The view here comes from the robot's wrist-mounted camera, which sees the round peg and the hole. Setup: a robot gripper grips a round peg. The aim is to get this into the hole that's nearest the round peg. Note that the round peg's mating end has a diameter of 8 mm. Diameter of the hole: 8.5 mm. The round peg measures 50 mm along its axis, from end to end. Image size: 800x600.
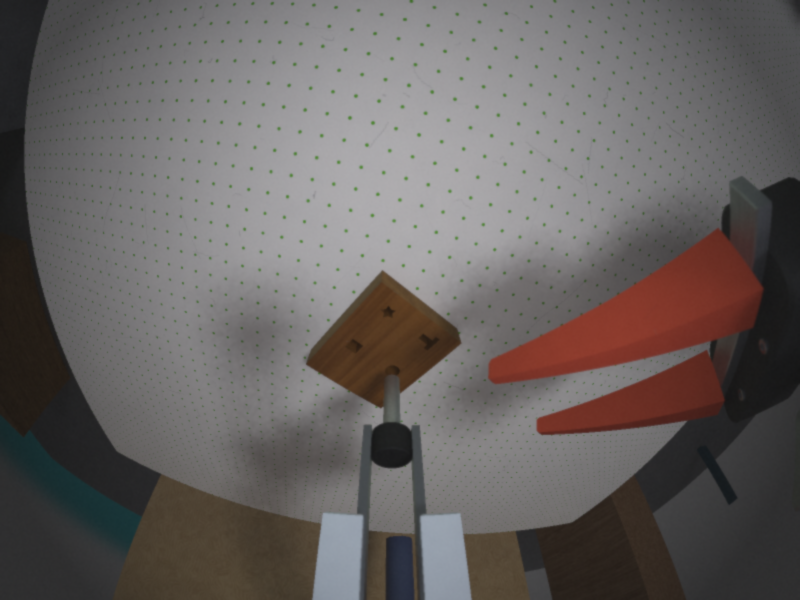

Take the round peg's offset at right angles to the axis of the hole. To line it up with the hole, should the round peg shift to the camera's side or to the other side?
the other side
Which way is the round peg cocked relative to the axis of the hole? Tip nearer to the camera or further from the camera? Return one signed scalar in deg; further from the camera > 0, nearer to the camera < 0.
0
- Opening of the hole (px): (392, 371)
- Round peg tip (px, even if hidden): (391, 378)
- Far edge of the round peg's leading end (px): (391, 382)
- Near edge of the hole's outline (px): (392, 365)
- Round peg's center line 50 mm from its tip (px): (391, 458)
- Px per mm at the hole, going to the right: 1.8
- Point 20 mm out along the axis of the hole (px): (392, 396)
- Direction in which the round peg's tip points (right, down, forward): [-0.02, -0.49, 0.87]
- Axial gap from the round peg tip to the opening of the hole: 10.6 mm
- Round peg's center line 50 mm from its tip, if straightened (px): (391, 458)
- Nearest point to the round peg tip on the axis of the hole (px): (392, 384)
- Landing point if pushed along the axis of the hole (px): (392, 365)
